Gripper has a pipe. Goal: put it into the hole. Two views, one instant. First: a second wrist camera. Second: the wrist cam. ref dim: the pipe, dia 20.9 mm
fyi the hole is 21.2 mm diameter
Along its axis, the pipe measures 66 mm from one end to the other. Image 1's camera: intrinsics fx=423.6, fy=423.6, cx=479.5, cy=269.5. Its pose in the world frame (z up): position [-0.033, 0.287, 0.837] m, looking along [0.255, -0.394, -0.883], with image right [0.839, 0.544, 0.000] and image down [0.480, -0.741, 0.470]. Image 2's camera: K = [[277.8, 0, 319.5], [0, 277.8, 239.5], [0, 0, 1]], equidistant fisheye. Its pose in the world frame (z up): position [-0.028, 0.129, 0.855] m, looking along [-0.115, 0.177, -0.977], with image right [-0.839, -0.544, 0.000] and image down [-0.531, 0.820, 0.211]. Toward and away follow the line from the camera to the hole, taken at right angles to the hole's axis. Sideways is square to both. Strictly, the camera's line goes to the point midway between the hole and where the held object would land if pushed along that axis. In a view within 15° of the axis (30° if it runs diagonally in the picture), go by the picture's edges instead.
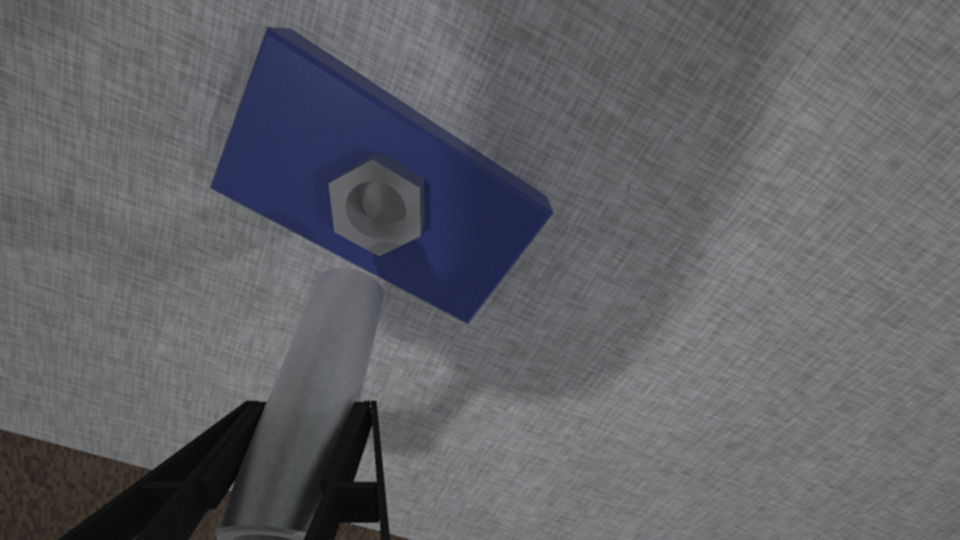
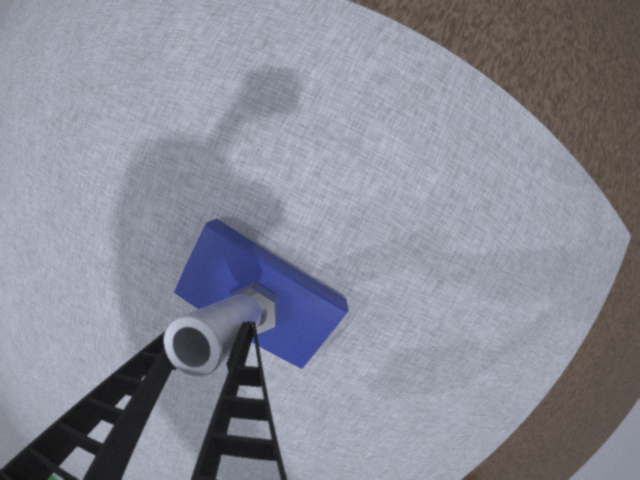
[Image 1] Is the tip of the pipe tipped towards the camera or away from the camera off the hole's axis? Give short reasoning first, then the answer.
Tip at (350, 291)
50 mm back along its center line: (297, 458)
If it were straight, that would be at (283, 418)
The difference has a component of 41.7 px away from the camera
At about 3.23 px/mm, that's 41.7 / 3.23 = 12.9 mm
Its tail end leans asin(12.9 / 50) = 15° that way, so its tip points towards the camera
=> Towards
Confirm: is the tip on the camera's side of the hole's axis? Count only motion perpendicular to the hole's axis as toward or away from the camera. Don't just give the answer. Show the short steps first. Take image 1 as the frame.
Image 1: tip at (350, 291), hole at (376, 210)
Image 2: tip at (242, 313), hole at (251, 313)
Let g be the gap along the axis, d the offset away from image 1's camera, and s the offset to the right in image 1
s ≈ 5.6 mm
In image 1 it looks 25.4 mm out along the axis: 0.41 g + 0.91 d - 0.04 s = 25.4
In image 2 it looks 2.2 mm out along the axis: 0.51 g - 0.86 d - 0.07 s = 2.2
Solving: g = 29.9 mm, d = 14.7 mm
=> No
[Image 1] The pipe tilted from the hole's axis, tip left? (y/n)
Yes
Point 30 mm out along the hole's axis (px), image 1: (353, 246)
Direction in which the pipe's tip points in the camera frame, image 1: [0.02, -0.71, 0.70]
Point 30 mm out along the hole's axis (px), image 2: (239, 337)
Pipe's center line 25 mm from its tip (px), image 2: (228, 322)
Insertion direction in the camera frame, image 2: [0.00, -0.21, 0.98]
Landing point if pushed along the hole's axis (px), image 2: (254, 292)
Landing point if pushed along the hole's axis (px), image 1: (371, 250)
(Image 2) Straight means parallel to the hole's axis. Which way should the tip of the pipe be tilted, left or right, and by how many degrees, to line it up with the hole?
Left, 7 degrees
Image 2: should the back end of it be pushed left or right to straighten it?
right
